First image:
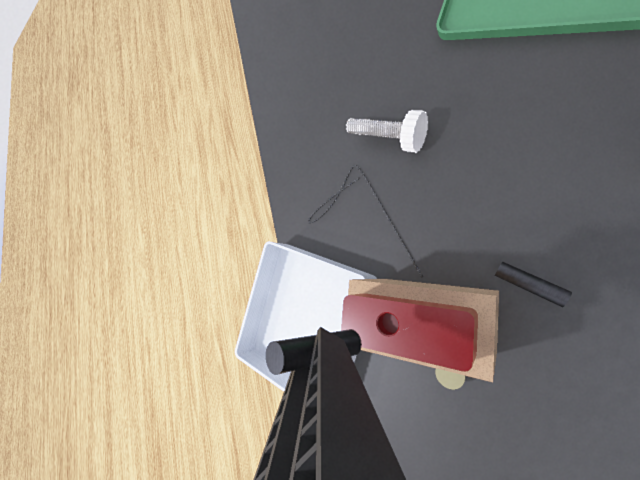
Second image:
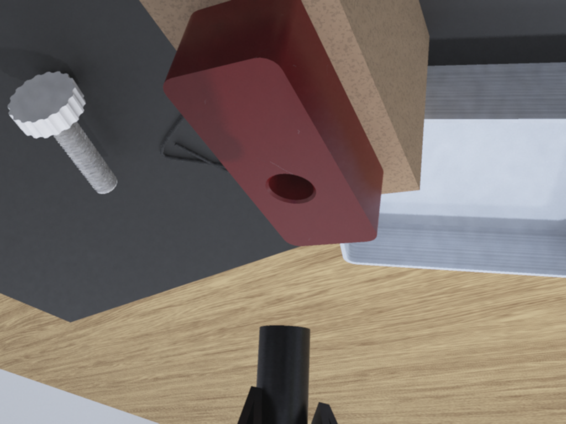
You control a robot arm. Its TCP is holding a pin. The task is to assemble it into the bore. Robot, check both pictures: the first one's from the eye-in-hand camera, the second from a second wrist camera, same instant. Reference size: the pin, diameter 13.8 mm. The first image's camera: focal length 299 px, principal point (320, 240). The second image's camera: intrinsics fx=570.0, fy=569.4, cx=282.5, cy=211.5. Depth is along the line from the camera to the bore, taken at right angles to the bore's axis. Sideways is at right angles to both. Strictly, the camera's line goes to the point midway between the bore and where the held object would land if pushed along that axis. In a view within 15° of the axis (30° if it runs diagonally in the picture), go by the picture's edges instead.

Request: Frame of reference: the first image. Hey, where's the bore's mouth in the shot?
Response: (387, 324)
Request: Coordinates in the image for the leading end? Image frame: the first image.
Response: (351, 342)
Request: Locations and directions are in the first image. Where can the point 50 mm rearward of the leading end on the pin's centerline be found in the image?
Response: (274, 357)
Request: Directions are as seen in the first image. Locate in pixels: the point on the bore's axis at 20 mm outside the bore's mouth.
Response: (376, 328)
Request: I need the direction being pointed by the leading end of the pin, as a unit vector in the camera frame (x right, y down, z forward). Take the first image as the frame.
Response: [0.74, 0.09, 0.67]
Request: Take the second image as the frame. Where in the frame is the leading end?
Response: (285, 328)
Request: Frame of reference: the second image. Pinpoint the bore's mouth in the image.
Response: (290, 189)
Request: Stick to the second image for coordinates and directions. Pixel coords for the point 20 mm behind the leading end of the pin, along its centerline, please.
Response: (281, 406)
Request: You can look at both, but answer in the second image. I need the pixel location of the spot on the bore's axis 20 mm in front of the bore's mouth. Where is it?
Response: (279, 245)
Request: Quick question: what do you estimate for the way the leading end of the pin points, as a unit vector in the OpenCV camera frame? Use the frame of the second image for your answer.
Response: [0.04, -0.95, 0.32]
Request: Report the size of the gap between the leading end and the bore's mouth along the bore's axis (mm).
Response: 44.1 mm
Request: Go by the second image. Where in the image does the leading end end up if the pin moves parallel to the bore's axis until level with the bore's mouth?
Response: (309, 195)
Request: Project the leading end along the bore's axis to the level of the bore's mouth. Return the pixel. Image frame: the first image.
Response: (380, 330)
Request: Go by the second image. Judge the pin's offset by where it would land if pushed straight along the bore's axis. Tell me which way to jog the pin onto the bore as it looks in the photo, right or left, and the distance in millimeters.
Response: Left, 6.1 millimeters
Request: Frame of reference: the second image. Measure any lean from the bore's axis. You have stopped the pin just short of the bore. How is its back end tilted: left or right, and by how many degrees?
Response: Right, 8.4°
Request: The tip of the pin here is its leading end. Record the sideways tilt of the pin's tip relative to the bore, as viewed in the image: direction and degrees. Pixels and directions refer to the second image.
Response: Left, 8.4°
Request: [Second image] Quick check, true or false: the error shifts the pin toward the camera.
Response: False
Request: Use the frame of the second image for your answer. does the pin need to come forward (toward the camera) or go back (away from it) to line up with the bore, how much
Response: forward, 1.4 mm
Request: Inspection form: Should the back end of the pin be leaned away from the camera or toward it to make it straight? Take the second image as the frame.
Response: The back end should be leaned 13.1° toward the camera.
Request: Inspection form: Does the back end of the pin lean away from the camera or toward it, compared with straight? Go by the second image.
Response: The back end leans 13.1° away from the camera.
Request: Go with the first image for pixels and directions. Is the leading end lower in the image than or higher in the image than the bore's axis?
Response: Lower
